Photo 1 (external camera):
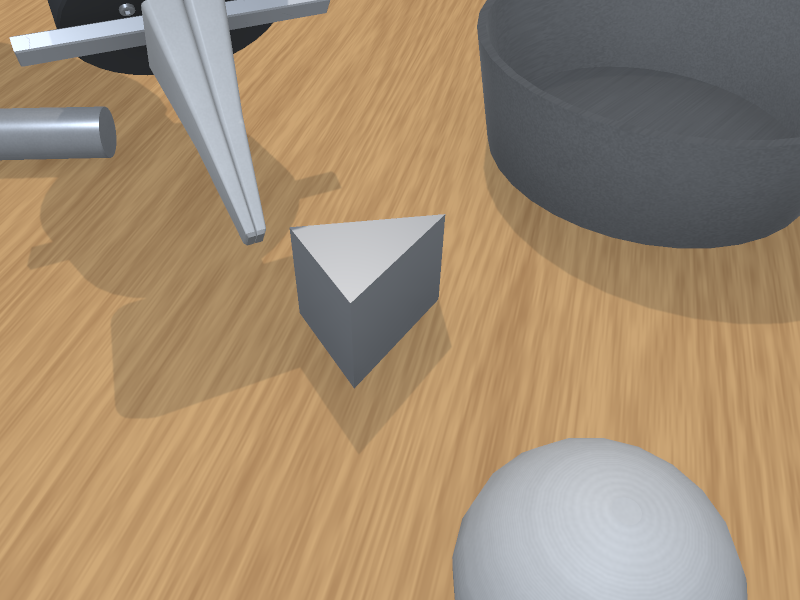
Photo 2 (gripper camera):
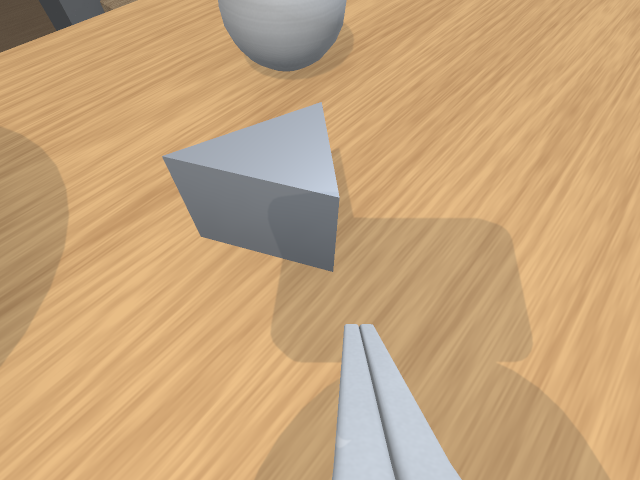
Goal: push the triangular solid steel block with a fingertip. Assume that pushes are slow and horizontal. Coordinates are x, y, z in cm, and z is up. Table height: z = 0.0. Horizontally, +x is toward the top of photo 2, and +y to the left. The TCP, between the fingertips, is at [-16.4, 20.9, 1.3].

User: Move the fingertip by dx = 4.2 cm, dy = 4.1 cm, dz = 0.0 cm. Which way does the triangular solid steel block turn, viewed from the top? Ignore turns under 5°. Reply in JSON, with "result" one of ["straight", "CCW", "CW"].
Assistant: {"result": "CW"}
